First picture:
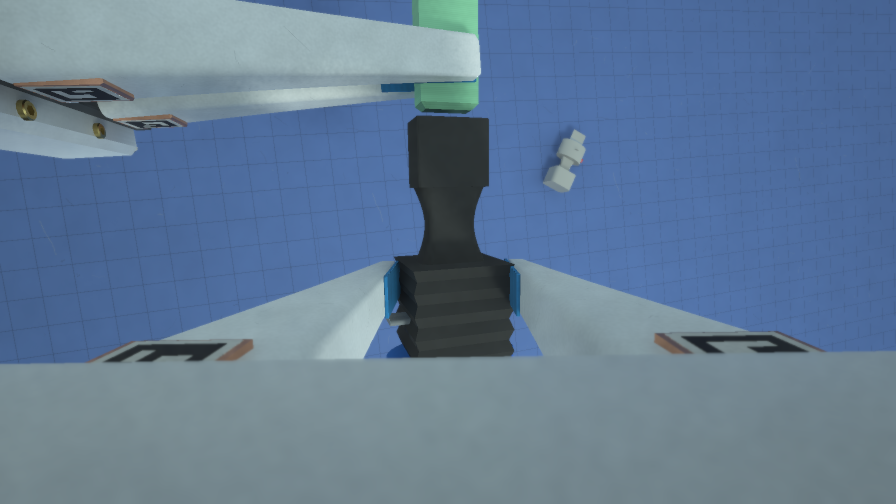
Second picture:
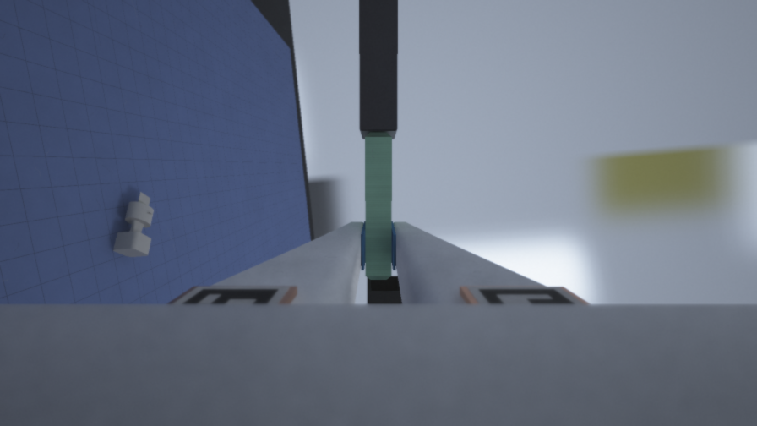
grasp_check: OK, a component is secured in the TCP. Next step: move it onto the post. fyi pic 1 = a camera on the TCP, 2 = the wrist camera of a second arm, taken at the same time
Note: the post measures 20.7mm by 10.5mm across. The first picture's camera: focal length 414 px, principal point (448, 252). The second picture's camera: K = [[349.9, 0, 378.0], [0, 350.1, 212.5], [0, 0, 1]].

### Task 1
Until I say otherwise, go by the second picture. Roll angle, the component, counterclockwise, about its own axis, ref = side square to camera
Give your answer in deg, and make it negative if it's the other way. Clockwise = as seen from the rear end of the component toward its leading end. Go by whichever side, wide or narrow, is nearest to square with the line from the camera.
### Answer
-3
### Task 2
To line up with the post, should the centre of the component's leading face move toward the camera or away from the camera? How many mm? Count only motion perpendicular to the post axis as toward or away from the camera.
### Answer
0.5 mm away
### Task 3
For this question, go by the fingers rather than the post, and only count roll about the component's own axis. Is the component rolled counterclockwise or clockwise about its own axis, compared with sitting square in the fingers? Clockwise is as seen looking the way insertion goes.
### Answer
clockwise
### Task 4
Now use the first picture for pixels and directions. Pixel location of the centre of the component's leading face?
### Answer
(447, 120)
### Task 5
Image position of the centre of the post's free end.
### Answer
(446, 111)
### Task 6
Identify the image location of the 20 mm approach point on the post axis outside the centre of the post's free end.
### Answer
(447, 168)
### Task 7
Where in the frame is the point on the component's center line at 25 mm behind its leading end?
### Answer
(448, 192)
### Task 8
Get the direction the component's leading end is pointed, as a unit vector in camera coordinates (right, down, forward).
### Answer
[-0.02, -0.99, -0.14]
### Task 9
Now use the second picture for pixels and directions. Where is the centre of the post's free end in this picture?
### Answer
(378, 274)
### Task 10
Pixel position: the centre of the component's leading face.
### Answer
(385, 283)
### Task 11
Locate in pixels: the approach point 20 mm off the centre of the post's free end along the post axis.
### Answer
(378, 319)
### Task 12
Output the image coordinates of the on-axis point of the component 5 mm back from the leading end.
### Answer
(385, 294)
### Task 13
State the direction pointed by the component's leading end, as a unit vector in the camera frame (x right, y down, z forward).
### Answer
[0.00, -1.00, -0.07]
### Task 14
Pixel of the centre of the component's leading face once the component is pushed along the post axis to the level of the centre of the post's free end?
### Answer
(385, 275)
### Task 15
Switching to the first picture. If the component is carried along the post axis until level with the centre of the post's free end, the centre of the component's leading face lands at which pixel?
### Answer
(447, 109)
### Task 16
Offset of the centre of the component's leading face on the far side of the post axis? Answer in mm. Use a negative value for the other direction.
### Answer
-2.9
